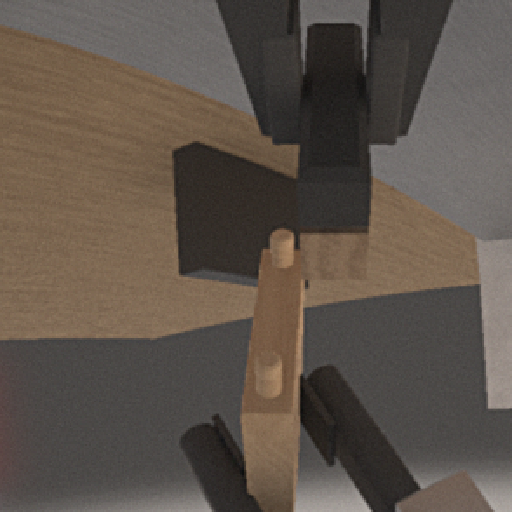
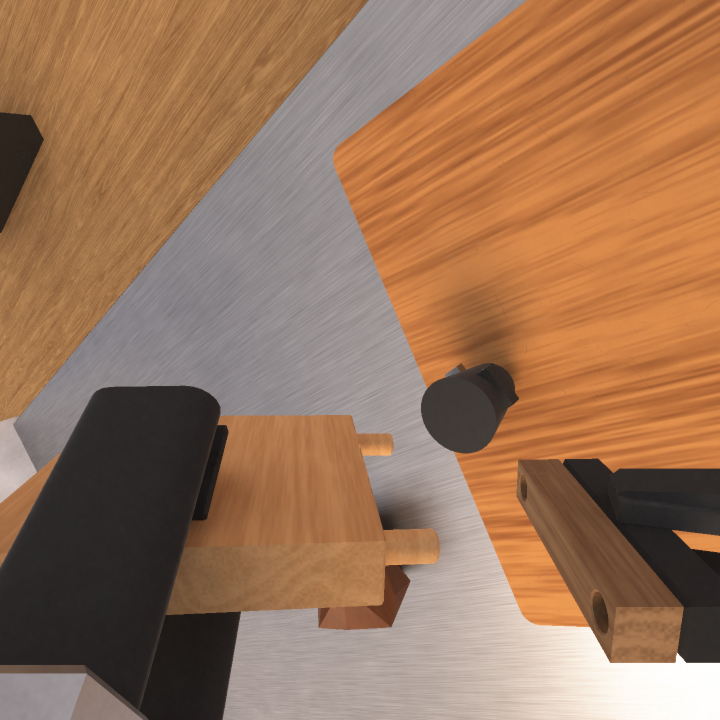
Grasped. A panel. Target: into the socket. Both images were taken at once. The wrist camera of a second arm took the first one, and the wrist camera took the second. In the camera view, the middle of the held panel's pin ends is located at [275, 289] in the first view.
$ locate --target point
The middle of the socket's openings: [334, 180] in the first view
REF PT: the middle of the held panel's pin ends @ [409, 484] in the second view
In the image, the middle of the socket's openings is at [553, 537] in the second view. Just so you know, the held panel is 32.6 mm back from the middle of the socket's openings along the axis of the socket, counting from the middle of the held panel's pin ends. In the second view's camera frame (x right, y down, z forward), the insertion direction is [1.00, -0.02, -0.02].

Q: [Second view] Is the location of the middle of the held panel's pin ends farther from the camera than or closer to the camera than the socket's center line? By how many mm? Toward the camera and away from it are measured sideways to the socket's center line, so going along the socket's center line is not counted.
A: Closer, 7.4 mm
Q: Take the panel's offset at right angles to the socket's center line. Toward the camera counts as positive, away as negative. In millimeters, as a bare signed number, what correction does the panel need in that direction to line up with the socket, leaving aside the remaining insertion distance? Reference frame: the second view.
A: -7.4
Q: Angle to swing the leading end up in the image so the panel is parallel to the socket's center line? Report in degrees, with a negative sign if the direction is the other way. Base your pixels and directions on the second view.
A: -0.9
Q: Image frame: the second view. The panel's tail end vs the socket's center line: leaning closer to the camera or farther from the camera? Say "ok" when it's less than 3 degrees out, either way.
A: Closer
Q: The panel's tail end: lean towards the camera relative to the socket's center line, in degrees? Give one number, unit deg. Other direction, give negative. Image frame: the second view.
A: 7.7
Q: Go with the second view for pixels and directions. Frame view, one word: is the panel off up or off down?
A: up
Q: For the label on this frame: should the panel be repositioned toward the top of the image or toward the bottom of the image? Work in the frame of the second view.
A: Bottom
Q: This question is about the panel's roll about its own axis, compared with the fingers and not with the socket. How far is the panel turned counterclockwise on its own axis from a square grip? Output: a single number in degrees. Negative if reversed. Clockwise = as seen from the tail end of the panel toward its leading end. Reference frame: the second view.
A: 30.1
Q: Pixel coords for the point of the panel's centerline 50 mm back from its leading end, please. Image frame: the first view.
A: [277, 421]
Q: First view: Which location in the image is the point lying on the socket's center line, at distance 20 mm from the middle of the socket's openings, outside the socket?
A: [334, 249]
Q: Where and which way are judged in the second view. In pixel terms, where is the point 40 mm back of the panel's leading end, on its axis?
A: [224, 488]
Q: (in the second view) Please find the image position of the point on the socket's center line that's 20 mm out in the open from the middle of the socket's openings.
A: [464, 538]
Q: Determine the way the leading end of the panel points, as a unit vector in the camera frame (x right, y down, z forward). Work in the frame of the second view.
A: [0.99, 0.01, 0.11]
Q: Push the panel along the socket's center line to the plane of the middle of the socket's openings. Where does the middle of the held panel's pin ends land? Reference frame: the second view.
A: [558, 483]
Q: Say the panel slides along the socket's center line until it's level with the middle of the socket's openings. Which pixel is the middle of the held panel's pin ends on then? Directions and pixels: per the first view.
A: [264, 183]
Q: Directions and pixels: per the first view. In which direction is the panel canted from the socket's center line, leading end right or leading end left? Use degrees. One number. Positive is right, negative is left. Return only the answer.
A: 3.4
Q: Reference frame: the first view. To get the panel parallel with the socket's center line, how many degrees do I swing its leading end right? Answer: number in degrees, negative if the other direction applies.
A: -3.4
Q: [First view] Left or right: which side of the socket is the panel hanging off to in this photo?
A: left
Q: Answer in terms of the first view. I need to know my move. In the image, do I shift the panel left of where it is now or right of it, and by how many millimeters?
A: Right of it, 13.8 mm
